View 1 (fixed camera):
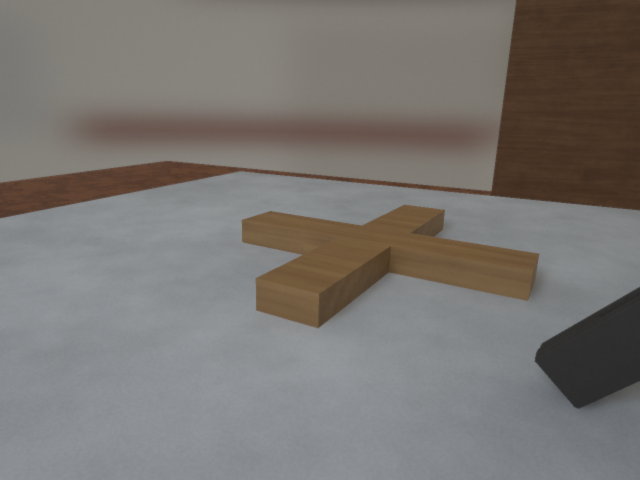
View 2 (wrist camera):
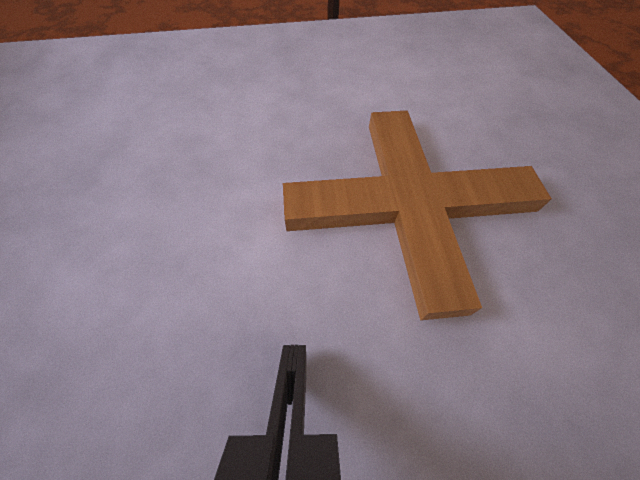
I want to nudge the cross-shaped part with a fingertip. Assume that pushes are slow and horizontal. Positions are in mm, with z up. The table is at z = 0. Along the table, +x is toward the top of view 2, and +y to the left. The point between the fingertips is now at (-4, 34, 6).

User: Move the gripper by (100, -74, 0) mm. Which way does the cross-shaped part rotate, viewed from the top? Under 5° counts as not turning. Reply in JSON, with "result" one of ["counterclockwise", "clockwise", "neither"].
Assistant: {"result": "neither"}

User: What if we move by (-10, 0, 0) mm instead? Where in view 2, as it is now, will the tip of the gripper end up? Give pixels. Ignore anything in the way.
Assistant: (294, 383)

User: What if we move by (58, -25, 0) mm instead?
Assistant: (341, 254)

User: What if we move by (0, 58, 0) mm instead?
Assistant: (176, 359)

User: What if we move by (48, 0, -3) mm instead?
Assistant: (298, 271)
